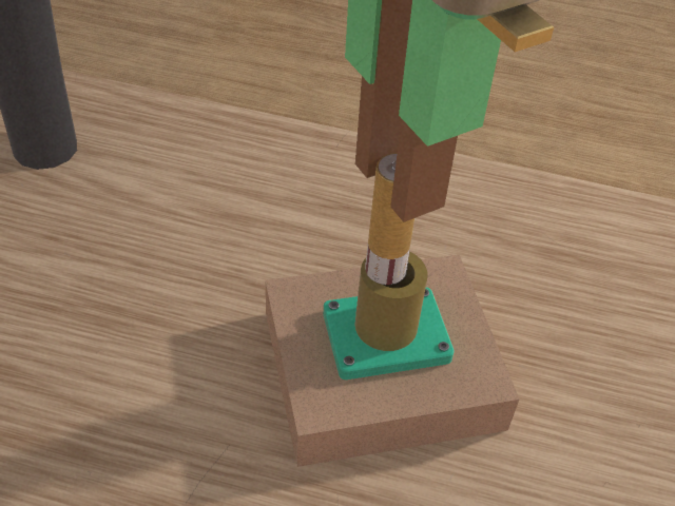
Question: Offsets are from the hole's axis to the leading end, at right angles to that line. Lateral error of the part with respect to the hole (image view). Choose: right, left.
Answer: Left
